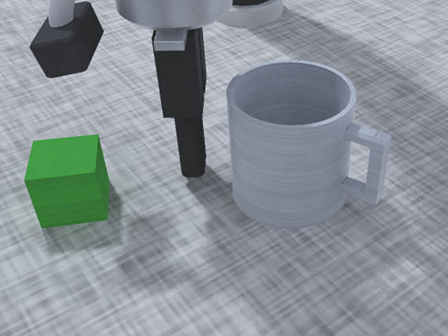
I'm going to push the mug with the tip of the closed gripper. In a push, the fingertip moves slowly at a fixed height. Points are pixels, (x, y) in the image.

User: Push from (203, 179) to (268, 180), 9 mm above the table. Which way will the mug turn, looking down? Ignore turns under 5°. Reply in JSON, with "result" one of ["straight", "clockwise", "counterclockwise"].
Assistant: {"result": "straight"}
